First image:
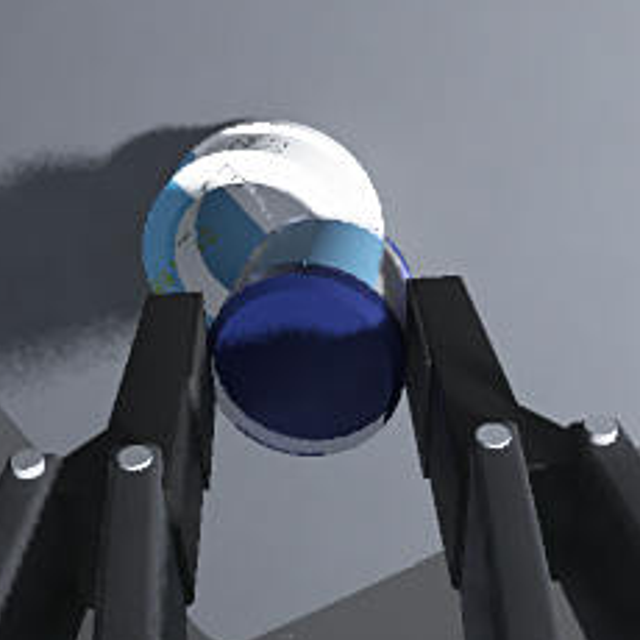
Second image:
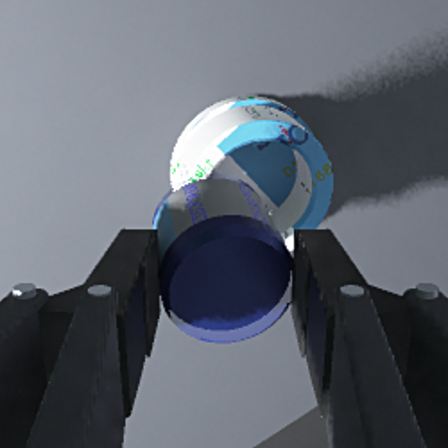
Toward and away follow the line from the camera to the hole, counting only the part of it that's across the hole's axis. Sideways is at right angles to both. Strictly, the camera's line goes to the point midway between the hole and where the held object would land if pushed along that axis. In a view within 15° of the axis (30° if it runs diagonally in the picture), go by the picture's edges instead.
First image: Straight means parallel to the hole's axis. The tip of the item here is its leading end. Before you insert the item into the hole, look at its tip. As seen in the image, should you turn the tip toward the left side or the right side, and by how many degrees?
The right side, 2 degrees

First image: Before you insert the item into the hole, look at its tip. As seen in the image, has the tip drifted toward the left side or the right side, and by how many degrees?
The left side, 2 degrees

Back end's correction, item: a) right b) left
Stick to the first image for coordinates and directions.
b

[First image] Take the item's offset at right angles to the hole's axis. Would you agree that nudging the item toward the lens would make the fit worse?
Yes

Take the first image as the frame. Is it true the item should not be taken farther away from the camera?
No

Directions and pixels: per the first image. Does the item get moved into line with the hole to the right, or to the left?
left
